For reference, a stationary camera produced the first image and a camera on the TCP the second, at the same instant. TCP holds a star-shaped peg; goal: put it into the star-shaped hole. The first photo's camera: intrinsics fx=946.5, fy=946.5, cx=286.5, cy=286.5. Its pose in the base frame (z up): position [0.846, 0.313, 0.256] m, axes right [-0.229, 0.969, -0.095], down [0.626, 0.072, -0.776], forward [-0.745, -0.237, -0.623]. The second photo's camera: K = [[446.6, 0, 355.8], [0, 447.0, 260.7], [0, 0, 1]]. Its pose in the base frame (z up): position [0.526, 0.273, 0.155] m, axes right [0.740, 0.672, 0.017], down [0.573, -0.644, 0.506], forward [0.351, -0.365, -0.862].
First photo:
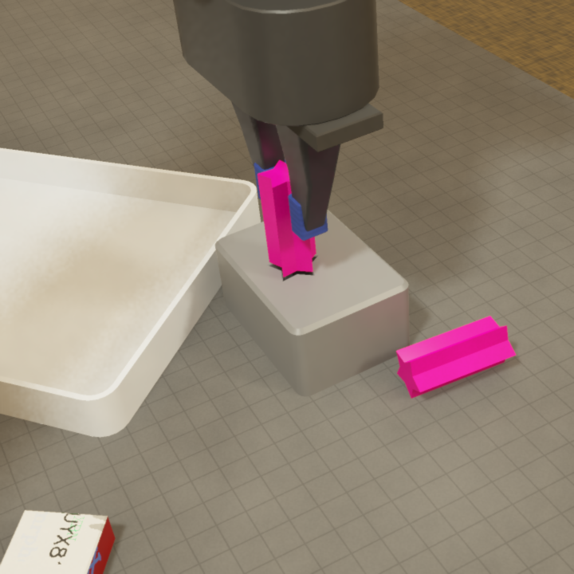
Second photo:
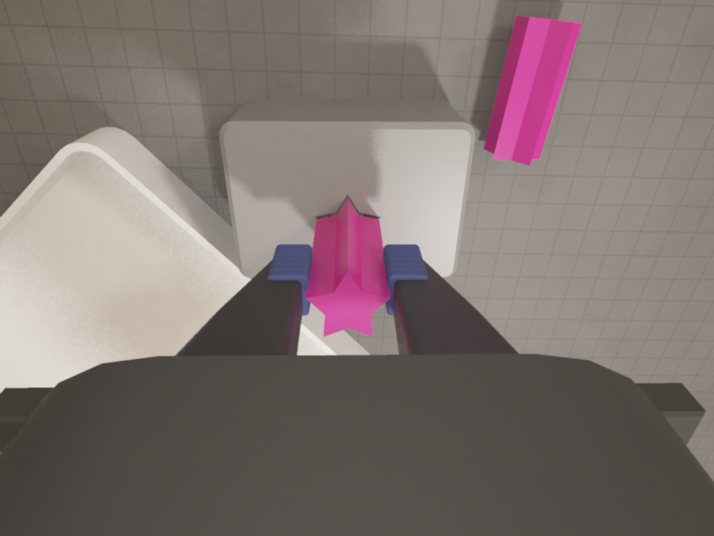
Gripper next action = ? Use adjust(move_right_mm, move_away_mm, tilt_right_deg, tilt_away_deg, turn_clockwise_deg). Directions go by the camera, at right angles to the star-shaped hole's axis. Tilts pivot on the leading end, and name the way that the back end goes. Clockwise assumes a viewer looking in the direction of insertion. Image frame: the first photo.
adjust(-0.1, 0.1, 0, 0, 0)
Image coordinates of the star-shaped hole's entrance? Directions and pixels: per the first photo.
[294, 265]
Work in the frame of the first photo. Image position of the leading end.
[294, 262]
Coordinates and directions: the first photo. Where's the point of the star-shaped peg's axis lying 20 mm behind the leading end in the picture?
[289, 220]
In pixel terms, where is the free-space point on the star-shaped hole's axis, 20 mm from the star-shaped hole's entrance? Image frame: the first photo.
[289, 223]
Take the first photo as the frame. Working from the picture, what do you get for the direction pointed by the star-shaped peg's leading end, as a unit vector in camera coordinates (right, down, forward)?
[0.09, 0.78, 0.62]
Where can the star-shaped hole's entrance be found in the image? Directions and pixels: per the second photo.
[347, 226]
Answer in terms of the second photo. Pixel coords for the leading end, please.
[347, 228]
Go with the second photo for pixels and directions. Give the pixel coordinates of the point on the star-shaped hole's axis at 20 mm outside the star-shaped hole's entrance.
[347, 260]
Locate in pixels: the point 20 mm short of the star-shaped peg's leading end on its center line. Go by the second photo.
[347, 262]
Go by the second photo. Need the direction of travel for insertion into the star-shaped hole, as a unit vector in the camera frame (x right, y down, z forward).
[-0.02, -0.51, 0.86]
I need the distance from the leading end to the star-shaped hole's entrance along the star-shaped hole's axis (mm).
1.4
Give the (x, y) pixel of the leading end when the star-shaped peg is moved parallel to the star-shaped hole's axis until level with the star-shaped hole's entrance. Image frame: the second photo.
[347, 226]
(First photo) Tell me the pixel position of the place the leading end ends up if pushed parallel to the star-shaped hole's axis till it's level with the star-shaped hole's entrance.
[294, 265]
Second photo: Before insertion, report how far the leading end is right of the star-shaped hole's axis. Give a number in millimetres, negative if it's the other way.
0.1
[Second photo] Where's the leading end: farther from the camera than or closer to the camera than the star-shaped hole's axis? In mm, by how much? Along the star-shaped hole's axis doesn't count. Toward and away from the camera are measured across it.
0.0 mm
